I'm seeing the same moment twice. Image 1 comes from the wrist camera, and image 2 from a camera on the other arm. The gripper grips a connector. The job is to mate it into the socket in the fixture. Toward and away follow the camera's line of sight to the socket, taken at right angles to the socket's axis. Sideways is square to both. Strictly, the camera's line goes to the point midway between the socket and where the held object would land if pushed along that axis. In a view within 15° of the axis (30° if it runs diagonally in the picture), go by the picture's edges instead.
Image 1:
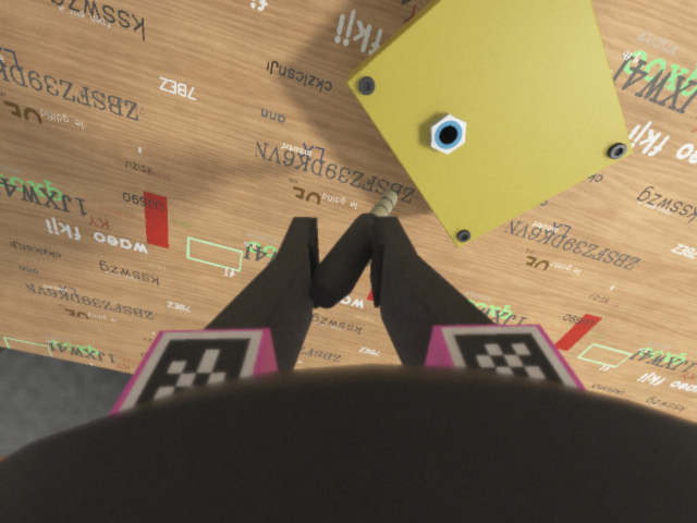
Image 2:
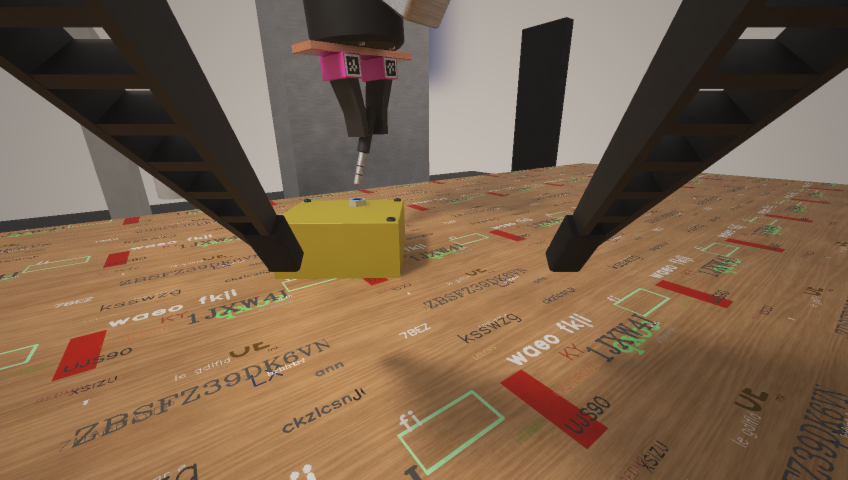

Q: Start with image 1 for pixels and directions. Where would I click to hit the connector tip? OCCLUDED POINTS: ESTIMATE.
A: [390, 197]

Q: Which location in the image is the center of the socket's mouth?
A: [448, 135]

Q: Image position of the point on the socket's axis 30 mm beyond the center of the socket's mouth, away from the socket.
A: [469, 158]

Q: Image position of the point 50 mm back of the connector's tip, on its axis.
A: [348, 257]

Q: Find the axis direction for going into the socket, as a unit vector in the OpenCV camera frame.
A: [0.04, -0.57, 0.82]

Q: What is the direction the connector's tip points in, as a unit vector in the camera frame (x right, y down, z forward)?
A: [0.35, -0.51, 0.79]

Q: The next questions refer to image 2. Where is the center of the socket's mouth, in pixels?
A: [357, 199]

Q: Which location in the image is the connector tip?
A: [357, 185]

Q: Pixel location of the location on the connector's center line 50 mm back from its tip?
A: [367, 129]

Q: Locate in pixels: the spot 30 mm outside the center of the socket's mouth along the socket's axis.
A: [354, 162]

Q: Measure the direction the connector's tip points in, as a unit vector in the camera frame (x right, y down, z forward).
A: [-0.20, 0.97, 0.11]

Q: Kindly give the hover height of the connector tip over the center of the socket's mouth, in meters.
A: 0.007 m

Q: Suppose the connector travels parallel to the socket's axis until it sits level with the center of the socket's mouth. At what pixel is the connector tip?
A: [357, 192]

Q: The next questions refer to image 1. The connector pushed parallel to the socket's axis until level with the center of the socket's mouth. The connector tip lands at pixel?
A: [389, 190]

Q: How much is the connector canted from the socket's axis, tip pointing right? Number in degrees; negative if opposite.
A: 15

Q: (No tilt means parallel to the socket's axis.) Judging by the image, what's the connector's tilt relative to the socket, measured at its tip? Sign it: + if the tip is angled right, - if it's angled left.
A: 15°

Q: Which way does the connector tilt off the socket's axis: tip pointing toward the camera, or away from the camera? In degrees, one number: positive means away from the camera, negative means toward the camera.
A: 10

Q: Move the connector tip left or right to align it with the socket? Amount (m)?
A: right, 0.029 m

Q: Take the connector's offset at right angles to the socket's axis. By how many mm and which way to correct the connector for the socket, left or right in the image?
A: 29 mm right

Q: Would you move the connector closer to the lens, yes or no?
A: Yes

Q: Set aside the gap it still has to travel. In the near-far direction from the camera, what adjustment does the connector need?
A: Move it nearer the camera.

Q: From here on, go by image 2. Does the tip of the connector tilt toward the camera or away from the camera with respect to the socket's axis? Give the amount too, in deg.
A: toward, 11°

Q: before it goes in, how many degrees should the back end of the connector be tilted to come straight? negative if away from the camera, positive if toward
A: +11°
